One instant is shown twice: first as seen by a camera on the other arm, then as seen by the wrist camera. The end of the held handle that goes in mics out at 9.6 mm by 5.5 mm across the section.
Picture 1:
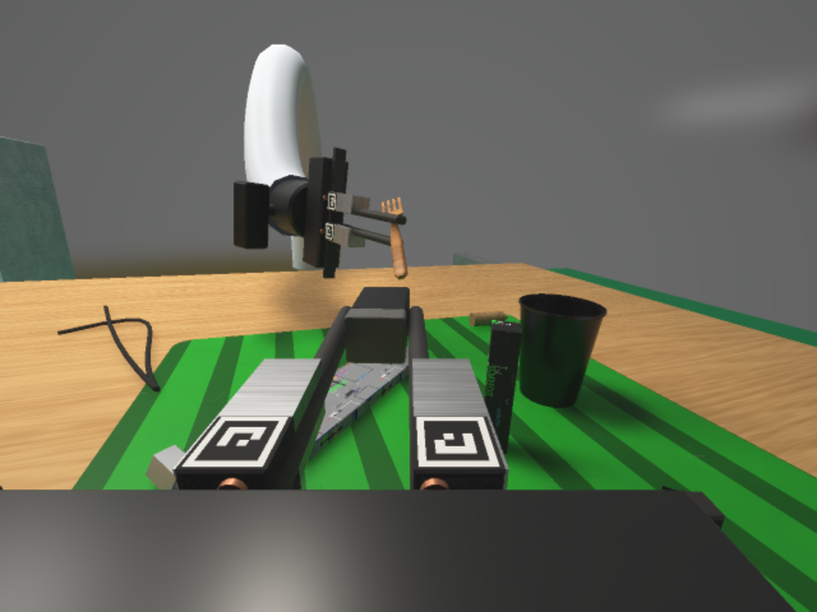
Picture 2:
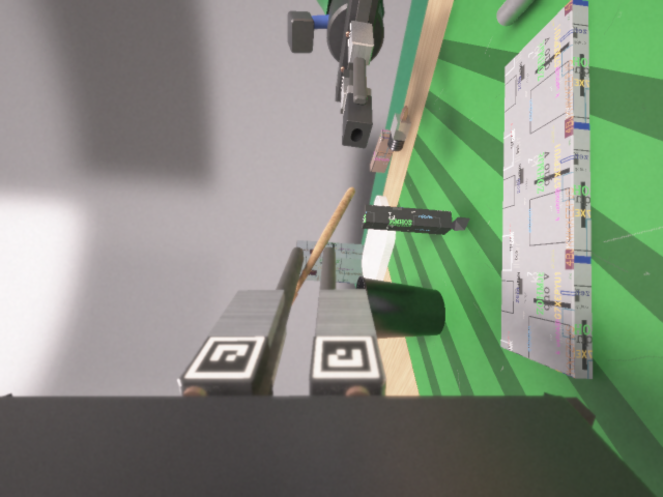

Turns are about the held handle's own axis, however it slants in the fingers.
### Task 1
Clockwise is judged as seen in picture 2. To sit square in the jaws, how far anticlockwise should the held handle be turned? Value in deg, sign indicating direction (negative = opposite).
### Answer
27
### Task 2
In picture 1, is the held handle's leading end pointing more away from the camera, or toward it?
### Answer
Toward
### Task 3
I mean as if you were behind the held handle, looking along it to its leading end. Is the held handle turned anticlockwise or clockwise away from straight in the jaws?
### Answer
Clockwise
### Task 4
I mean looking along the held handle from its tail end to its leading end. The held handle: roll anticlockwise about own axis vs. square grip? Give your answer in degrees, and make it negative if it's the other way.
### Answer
-27
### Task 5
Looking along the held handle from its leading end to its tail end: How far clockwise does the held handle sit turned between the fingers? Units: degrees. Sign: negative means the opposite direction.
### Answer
-27
